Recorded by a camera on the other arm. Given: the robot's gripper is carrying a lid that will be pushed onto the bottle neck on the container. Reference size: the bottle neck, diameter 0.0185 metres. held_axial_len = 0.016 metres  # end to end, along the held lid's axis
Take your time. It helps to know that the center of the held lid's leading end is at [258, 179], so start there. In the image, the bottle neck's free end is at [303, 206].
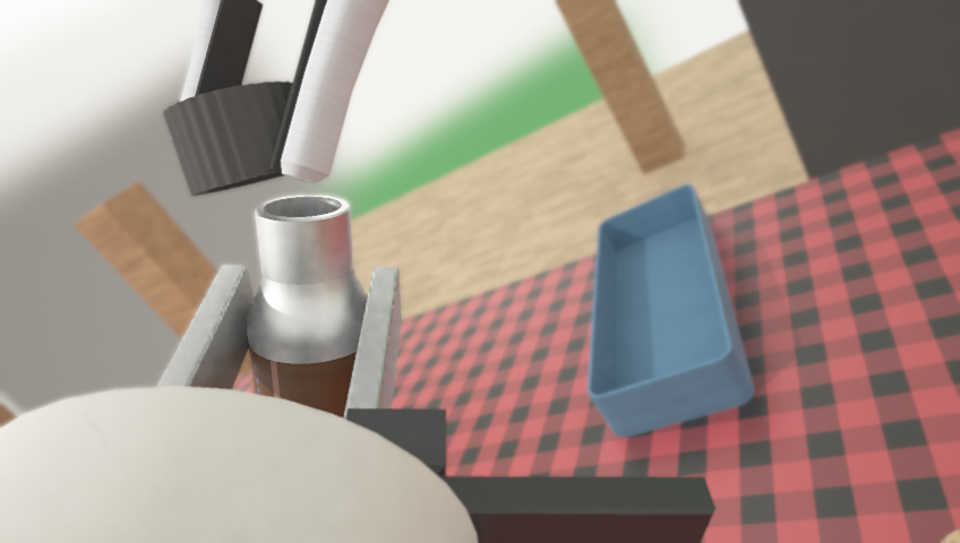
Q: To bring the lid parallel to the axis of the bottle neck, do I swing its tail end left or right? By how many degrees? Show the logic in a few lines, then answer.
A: Leading end at [258, 179]
10 mm back along its center line: [242, 128]
If it were straight, that would be at [252, 127]
The difference has a component of 11.5 px left
At about 5.6 px/mm, that's 11.5 / 5.6 = 2.1 mm
Its tail end leans asin(2.1 / 10) = 12° that way, so its leading end points right
Final answer: right, 12°
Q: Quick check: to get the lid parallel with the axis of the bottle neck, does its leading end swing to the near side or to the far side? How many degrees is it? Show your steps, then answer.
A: If it were straight, the lid would be seen about 77° from end-on
It's seen about 93° from end-on
Its tail end leans 93 - 77 = 16° to the far side, so its leading end points to the near side
Final answer: far side, 16°
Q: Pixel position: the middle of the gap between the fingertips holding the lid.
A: [242, 165]
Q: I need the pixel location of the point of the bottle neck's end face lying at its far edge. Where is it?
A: [300, 194]
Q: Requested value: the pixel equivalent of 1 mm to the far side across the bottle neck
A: 1.4
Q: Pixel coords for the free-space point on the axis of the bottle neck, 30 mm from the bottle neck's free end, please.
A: [290, 47]
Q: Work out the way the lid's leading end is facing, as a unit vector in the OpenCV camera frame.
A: [0.25, 0.95, 0.17]
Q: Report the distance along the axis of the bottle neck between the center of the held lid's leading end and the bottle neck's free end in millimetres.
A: 5.7 mm
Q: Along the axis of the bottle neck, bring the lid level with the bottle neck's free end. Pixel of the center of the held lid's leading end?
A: [261, 208]
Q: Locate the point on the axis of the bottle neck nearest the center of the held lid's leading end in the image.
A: [300, 178]
